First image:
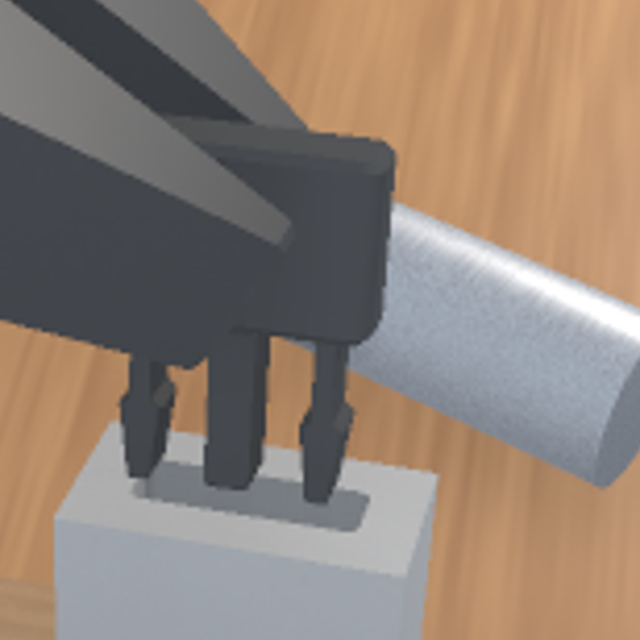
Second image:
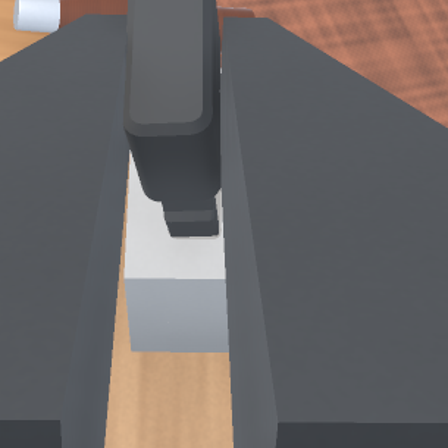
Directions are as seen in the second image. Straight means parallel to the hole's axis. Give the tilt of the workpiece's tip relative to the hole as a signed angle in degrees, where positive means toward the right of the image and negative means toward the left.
+6°
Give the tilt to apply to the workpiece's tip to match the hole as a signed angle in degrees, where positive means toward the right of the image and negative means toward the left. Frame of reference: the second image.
-6°
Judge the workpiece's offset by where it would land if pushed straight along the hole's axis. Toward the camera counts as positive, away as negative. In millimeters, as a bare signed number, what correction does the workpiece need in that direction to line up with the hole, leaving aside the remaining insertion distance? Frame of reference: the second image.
-1.8
